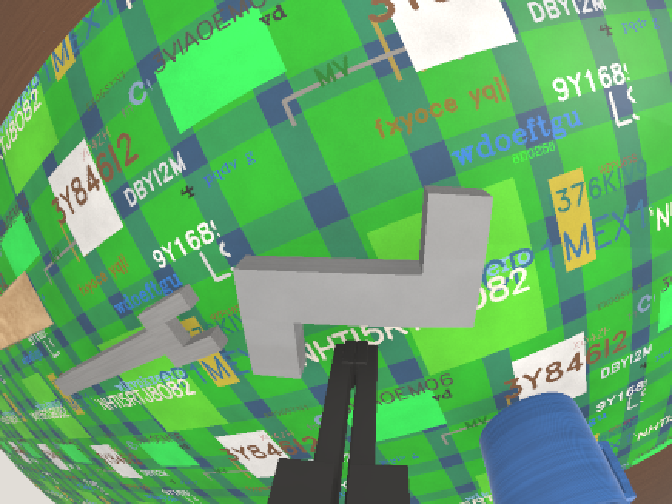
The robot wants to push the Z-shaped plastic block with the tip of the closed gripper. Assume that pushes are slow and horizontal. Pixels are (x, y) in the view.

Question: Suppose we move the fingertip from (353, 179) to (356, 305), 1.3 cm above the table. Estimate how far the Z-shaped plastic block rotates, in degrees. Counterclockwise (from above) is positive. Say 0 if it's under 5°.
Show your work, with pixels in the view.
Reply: In the view, it goes mostly down.
The center of mass is at (356, 292). Projected to the push's height, it's at (355, 296).
The push's line passes through the center of mass.
Pushing down, through the center of mass, slides it with almost no turn.
Answer: 0
